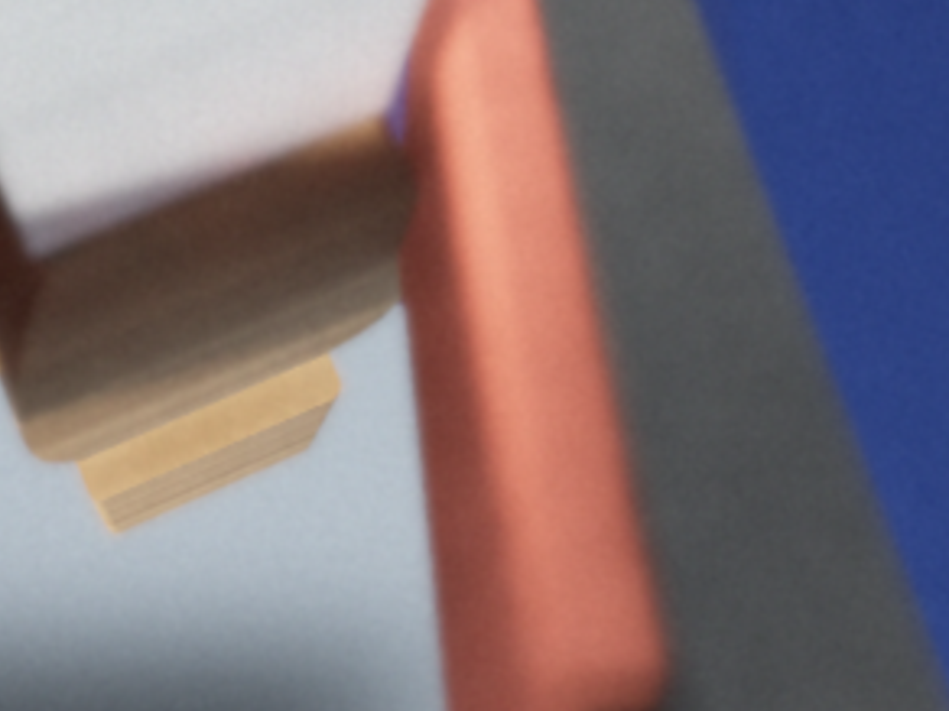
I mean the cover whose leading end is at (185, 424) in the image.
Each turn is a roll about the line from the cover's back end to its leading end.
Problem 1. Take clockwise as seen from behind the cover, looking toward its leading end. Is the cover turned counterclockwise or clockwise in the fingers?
counterclockwise
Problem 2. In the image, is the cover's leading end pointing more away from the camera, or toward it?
away
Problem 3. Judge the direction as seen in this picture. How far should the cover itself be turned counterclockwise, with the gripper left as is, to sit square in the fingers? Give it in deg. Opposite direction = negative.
-22.7
